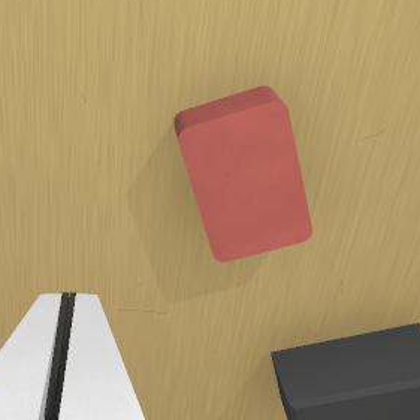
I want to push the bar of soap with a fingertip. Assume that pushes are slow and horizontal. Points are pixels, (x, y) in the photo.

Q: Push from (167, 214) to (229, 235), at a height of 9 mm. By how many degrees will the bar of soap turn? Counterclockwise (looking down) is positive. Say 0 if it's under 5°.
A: 24
